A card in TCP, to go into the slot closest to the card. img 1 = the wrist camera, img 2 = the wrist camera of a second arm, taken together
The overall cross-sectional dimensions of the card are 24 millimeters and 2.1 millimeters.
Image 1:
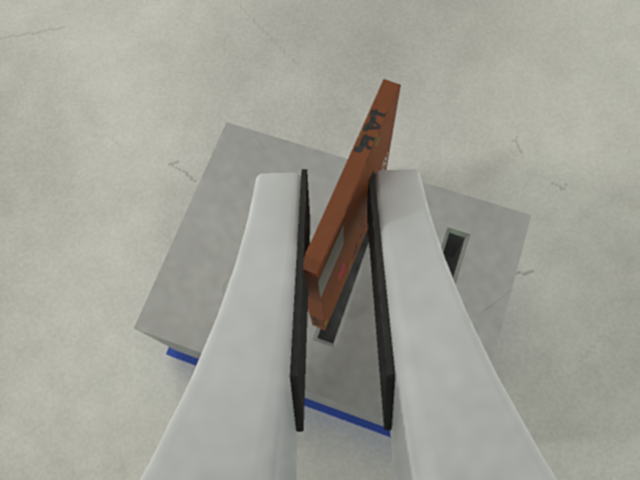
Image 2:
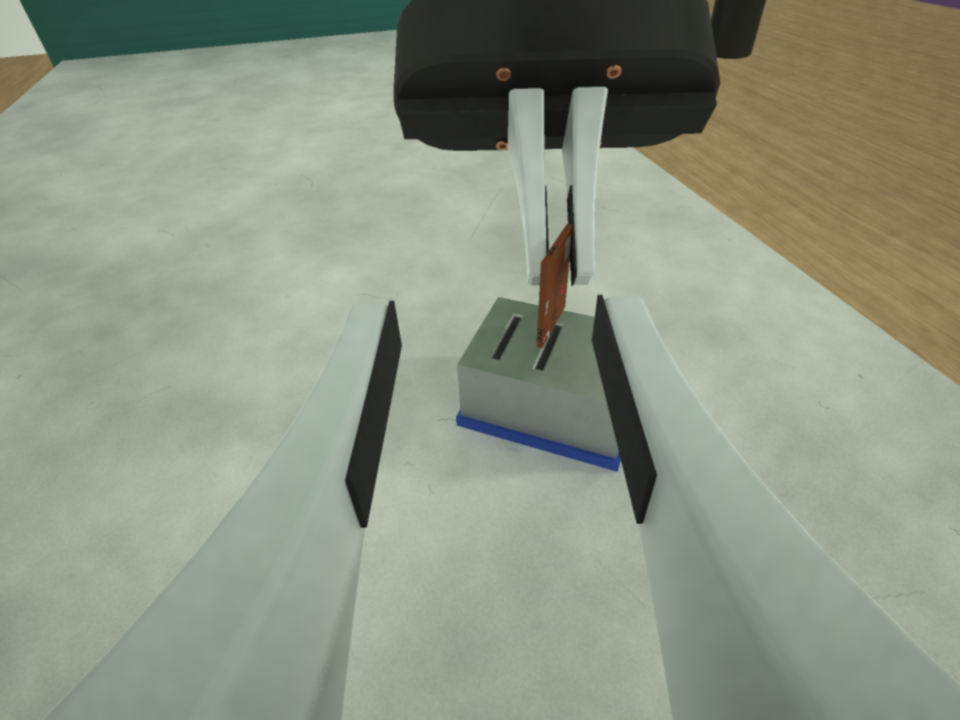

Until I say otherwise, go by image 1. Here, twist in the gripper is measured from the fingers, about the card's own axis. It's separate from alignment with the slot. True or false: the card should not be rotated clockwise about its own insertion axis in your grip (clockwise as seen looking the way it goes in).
True
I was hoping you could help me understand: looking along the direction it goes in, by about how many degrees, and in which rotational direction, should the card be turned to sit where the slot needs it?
3.2° counterclockwise
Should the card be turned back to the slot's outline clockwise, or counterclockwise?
counterclockwise
